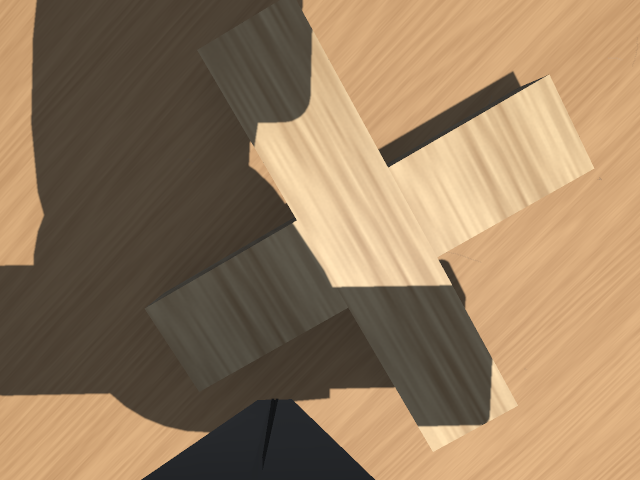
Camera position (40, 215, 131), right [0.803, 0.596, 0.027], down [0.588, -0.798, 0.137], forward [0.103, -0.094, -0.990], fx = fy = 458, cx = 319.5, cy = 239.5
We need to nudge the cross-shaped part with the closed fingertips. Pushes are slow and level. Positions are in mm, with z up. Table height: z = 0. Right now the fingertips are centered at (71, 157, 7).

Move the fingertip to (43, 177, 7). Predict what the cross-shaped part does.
It slides, and turns clockwise by about 15° (seen from above).

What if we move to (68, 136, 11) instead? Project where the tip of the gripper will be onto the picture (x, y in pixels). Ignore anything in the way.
(222, 464)
